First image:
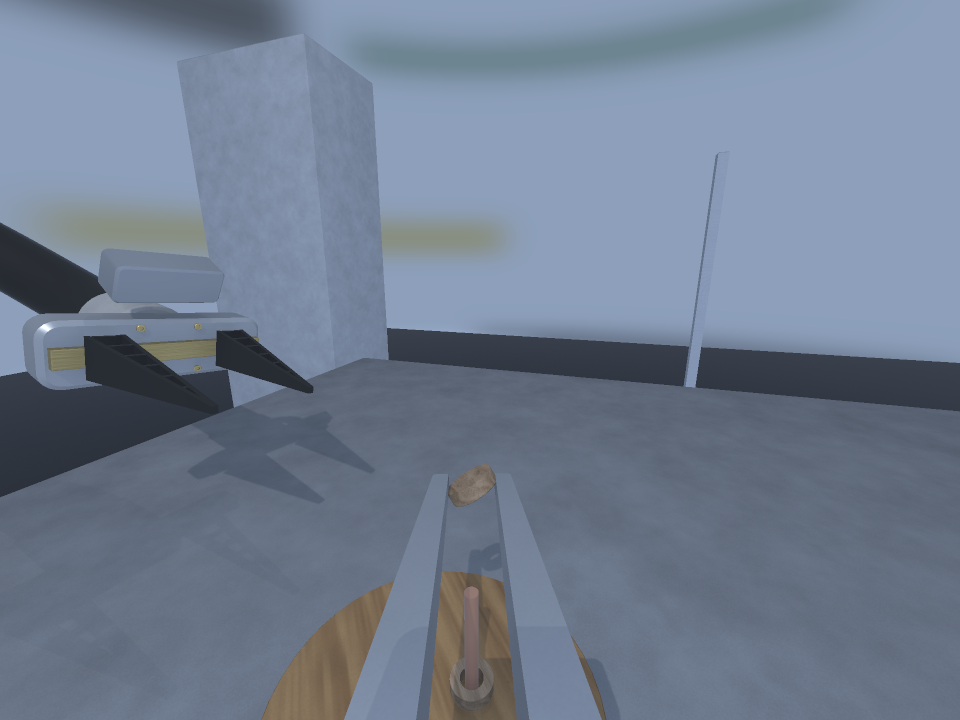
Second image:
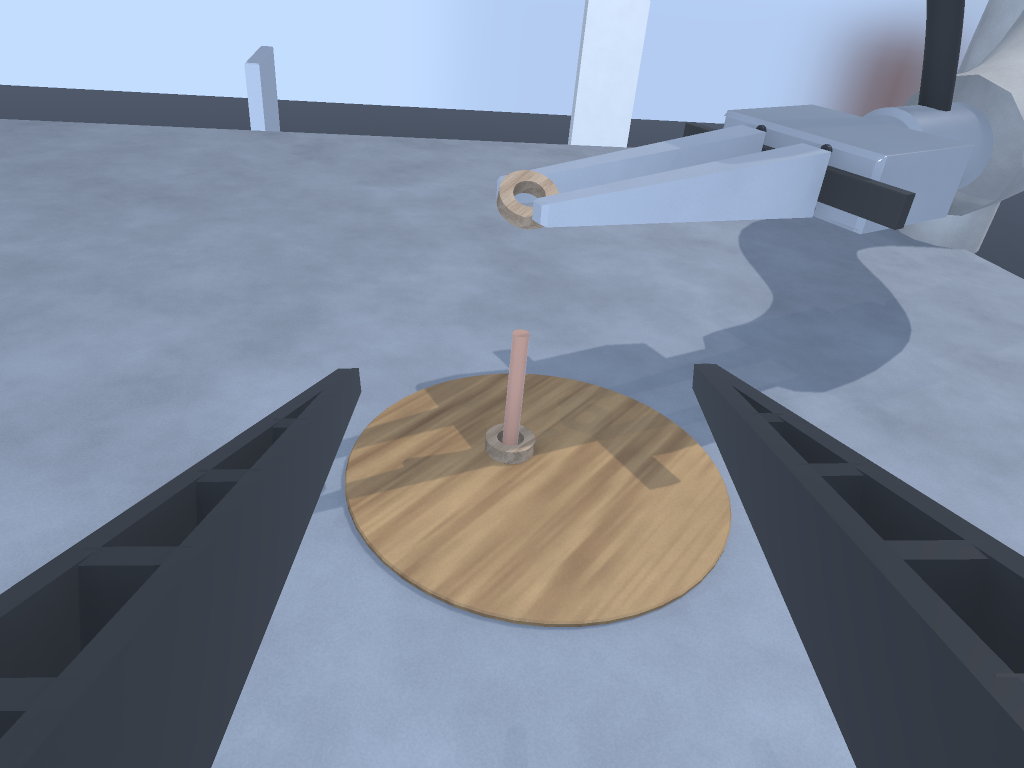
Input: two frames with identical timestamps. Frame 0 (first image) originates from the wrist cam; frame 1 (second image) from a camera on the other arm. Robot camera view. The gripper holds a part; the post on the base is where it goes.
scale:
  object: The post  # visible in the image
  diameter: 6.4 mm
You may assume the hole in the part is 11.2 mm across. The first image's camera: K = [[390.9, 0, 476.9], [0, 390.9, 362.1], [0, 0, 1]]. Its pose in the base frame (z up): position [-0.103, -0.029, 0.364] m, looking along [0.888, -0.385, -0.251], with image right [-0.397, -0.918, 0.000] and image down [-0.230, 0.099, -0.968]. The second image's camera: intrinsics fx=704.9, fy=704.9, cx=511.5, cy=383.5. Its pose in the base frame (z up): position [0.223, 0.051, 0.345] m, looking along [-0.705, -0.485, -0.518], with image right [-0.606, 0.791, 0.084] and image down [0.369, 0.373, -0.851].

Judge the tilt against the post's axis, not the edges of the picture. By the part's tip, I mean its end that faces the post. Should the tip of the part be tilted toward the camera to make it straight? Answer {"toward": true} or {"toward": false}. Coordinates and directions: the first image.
{"toward": false}
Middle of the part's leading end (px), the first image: (475, 491)
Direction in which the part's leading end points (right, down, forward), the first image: [0.51, 0.86, 0.04]
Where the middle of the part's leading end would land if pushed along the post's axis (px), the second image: (514, 331)
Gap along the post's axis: 48.5 mm
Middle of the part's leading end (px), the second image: (526, 205)
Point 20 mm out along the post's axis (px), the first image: (471, 553)

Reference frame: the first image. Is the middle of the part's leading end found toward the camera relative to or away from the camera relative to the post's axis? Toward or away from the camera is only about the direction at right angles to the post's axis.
Away

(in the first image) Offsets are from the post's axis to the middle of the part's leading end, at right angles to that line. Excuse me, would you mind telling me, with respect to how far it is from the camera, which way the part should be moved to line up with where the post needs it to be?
Nearer the camera

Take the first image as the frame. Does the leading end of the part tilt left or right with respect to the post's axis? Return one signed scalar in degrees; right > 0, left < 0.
30

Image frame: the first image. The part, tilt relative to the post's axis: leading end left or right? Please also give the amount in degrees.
Right, 30°
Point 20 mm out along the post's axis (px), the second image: (526, 284)
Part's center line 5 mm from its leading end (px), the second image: (528, 195)
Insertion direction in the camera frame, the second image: [-0.08, 0.85, 0.52]
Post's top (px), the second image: (521, 333)
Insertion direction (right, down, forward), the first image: [0.00, 0.97, 0.25]
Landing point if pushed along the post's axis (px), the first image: (475, 588)
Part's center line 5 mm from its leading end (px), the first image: (469, 480)
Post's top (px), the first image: (471, 592)

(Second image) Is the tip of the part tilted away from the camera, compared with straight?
Yes

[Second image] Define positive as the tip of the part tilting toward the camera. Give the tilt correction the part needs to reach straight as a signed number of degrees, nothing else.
32

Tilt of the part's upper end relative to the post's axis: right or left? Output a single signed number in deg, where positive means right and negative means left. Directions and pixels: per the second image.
7

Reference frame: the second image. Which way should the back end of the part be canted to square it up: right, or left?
It should be canted left.
